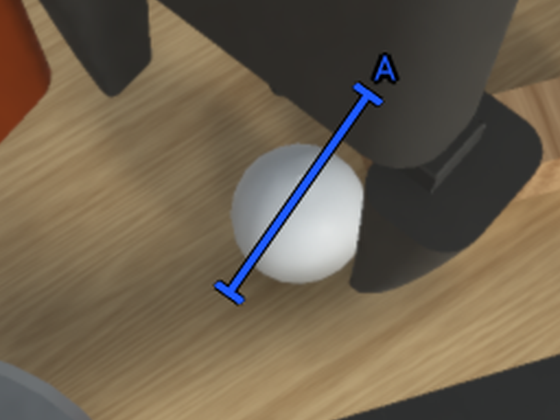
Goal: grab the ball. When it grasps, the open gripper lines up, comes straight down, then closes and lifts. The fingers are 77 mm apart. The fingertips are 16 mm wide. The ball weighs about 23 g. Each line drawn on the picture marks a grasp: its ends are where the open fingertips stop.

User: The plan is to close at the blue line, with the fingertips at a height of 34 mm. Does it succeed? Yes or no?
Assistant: No
